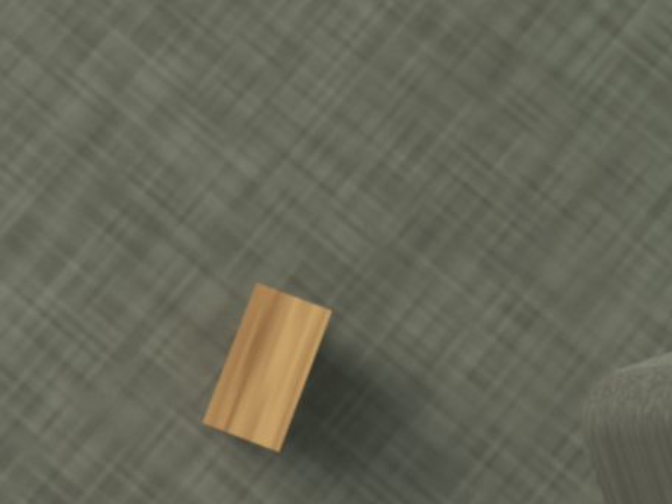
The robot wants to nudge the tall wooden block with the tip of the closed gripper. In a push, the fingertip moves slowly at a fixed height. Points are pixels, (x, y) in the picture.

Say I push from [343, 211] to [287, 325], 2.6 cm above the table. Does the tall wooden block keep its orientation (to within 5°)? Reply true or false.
true
